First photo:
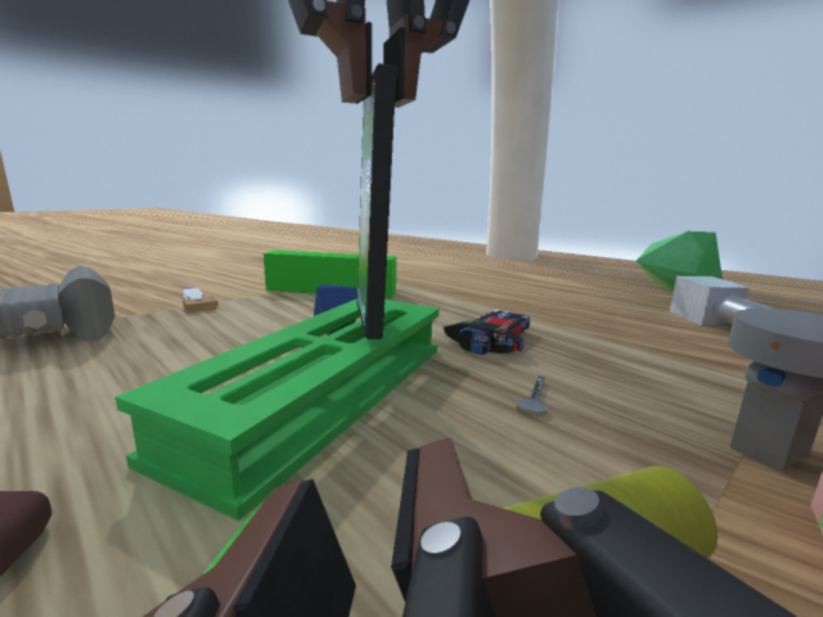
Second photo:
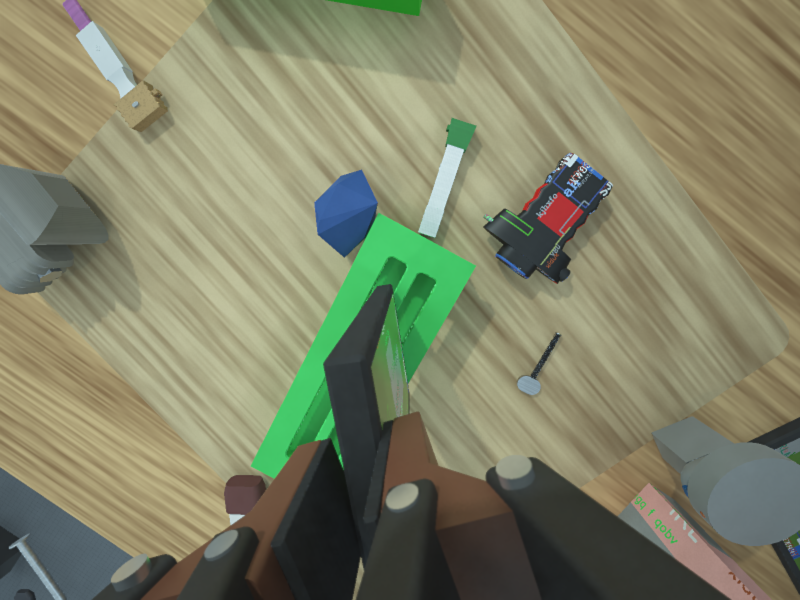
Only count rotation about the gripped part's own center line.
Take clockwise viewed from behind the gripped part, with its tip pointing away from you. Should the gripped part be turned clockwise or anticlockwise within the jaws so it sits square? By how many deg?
10 degrees anticlockwise
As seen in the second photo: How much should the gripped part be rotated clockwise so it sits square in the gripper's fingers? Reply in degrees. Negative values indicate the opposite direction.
-10
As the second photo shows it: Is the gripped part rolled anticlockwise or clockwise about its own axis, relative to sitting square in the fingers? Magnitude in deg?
10 degrees clockwise
